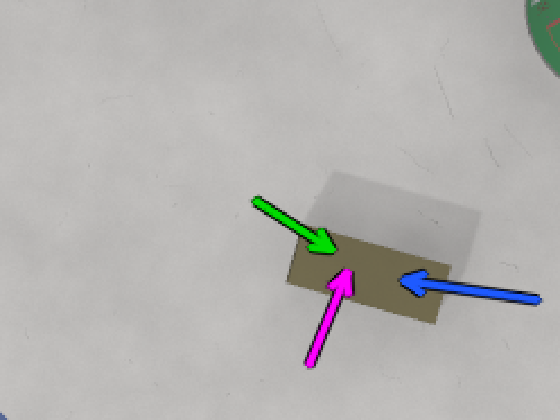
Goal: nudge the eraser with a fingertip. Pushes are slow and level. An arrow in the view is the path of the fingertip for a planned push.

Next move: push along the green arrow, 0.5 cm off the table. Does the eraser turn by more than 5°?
No.
